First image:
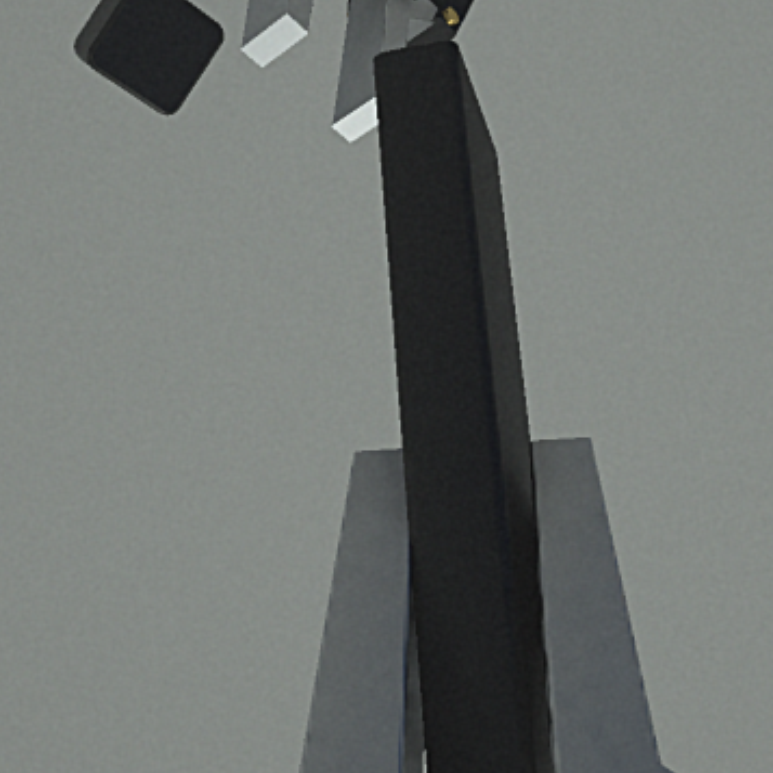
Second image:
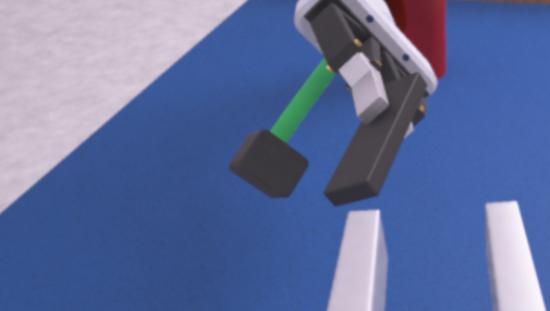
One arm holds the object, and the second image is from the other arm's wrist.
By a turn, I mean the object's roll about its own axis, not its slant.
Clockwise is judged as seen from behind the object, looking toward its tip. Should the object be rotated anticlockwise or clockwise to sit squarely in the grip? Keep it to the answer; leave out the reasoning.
clockwise
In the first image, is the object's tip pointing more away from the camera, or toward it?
away
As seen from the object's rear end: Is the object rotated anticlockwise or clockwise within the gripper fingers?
anticlockwise
